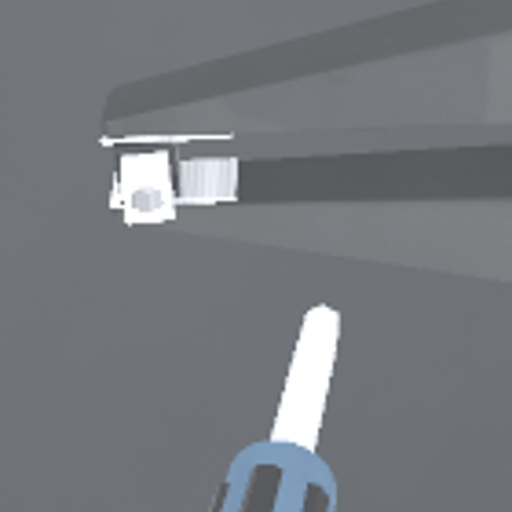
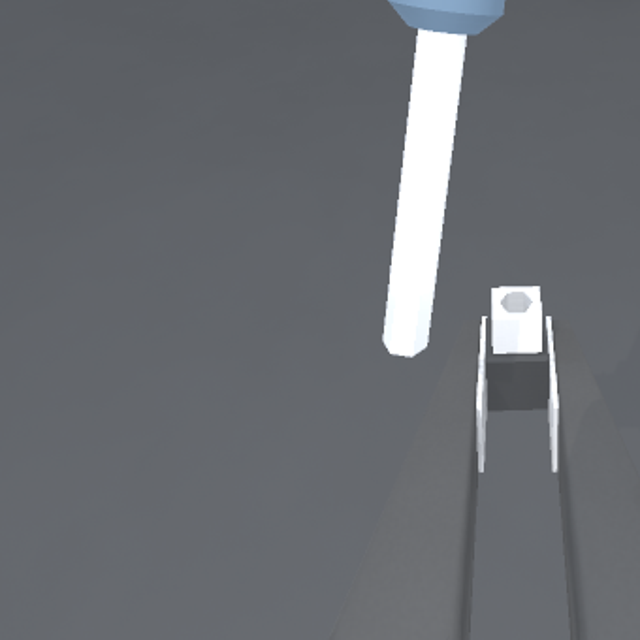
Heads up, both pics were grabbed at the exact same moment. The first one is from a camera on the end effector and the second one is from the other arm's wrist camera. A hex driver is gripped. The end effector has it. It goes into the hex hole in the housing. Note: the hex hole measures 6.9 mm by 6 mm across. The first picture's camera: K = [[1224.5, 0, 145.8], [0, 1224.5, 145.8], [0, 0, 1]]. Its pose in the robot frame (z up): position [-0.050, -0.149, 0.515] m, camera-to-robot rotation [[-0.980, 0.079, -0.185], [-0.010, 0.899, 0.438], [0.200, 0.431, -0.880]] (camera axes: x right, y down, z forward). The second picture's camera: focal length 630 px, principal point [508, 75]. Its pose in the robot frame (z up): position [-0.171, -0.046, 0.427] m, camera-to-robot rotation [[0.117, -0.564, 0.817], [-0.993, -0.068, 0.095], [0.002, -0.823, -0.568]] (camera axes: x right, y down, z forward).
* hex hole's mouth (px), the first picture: [147, 199]
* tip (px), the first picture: [323, 320]
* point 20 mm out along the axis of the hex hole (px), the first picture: [146, 258]
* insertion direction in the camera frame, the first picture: [0.01, -0.47, 0.88]
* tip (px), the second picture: [404, 345]
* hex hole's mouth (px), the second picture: [516, 302]
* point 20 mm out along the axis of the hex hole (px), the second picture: [515, 220]
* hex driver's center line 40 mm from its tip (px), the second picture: [436, 80]
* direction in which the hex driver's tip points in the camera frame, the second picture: [-0.14, 0.98, 0.16]
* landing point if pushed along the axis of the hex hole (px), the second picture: [413, 439]
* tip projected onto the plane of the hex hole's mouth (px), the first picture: [310, 259]
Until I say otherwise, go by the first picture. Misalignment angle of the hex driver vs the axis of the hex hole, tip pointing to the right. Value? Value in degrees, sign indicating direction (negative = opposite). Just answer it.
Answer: 13
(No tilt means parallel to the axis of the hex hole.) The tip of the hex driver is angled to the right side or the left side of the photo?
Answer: It is angled to the right side.
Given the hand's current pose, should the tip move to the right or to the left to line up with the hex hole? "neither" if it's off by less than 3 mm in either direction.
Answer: left
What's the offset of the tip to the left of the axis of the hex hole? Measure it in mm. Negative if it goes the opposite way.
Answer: -30
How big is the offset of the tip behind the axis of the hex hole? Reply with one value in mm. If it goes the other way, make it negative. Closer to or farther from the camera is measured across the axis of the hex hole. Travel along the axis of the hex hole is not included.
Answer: 17
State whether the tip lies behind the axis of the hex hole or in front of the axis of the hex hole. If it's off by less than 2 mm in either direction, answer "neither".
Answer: behind
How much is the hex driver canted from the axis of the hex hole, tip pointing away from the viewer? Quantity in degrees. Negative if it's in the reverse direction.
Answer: 9
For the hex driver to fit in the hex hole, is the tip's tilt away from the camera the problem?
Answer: Yes
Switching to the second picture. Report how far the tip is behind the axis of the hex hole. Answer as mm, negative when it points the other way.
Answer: -29
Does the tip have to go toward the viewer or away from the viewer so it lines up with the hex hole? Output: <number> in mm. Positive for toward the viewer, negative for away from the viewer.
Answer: -29
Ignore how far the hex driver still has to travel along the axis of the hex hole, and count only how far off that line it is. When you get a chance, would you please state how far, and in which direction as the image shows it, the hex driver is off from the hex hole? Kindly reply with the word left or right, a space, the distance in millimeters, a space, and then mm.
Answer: left 19 mm
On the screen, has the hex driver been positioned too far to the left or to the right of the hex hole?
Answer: It has been positioned too far to the left.
